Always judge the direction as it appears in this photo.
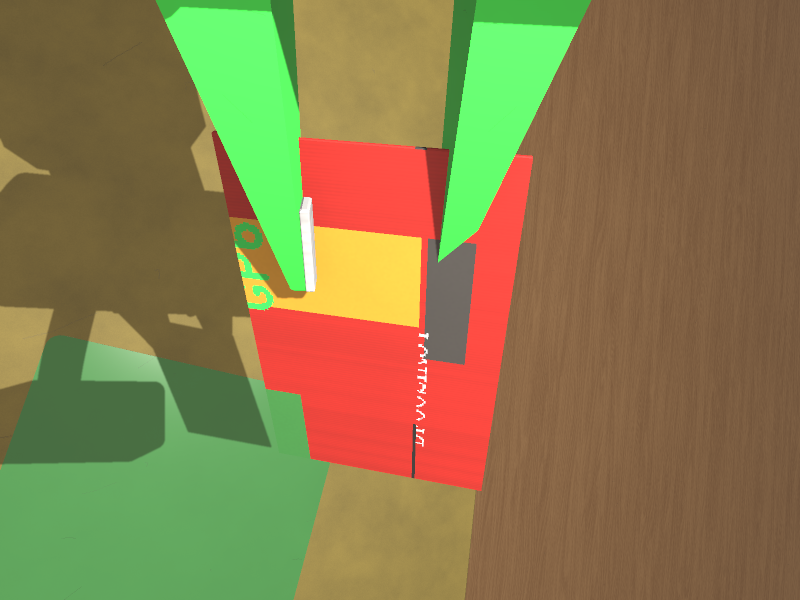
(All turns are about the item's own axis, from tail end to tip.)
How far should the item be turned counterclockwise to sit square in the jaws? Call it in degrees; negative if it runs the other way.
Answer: 14.8
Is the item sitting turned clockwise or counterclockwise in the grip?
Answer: clockwise
